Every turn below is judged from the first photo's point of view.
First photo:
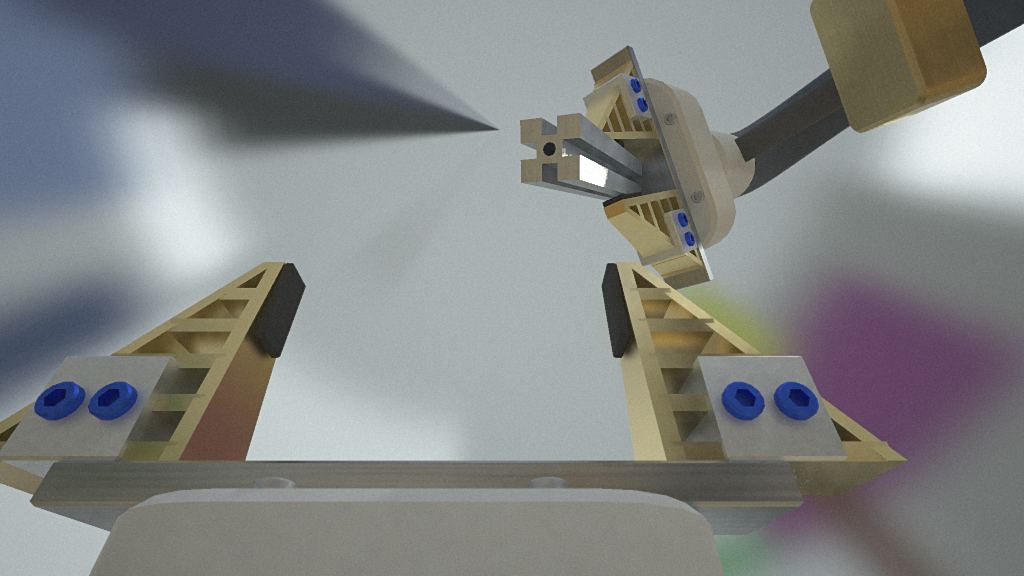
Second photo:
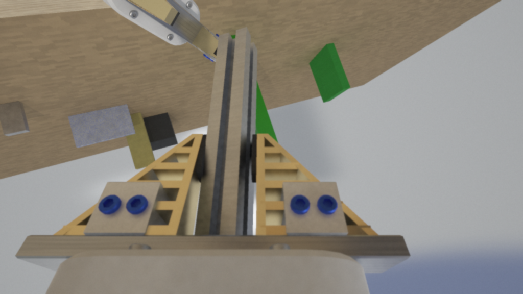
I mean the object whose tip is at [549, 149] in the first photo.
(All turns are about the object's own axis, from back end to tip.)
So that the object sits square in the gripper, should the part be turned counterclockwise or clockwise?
counterclockwise

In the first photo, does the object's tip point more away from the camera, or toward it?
toward
